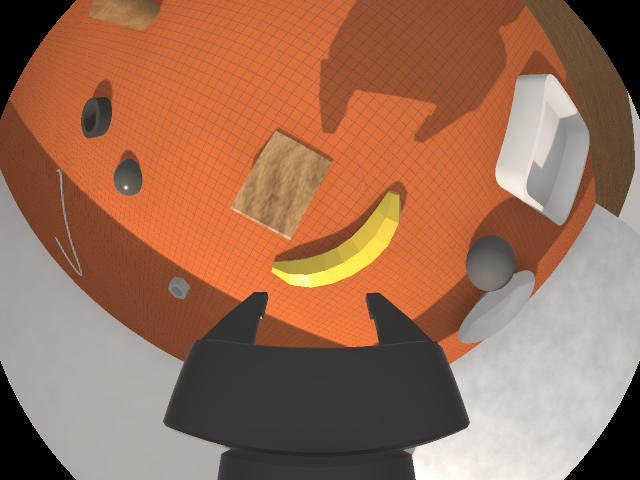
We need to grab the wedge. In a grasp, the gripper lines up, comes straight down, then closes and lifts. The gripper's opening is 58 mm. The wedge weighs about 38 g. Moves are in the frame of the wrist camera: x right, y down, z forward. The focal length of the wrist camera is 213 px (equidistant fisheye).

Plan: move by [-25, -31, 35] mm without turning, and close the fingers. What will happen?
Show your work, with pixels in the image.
Open fingertips: [247, 241] and [323, 242]
Their height above the table: 42 mm
Way in: clear.
Between the pads: nothing. They close 7 mm short of it.
Answer: The fingers miss it, and close on air.

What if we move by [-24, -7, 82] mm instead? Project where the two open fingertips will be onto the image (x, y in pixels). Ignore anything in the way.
[263, 265] and [322, 266]

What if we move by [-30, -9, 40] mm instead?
[243, 269] and [316, 270]

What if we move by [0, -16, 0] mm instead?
[267, 268] and [366, 269]

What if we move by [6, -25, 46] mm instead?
[288, 249] and [361, 249]

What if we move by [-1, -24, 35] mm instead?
[277, 252] and [355, 252]

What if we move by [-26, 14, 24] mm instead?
[242, 303] and [321, 306]

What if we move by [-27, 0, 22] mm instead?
[239, 285] and [320, 287]

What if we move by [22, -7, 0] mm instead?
[304, 283] and [400, 282]
